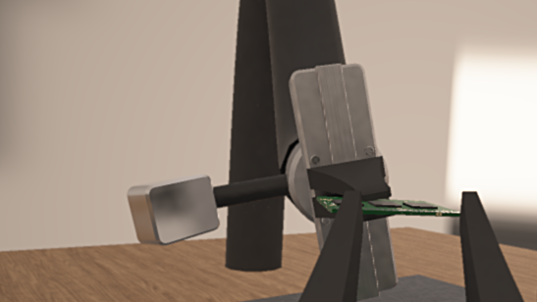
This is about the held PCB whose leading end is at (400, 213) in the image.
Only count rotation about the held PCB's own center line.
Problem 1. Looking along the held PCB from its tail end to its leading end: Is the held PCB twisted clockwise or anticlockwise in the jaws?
Anticlockwise
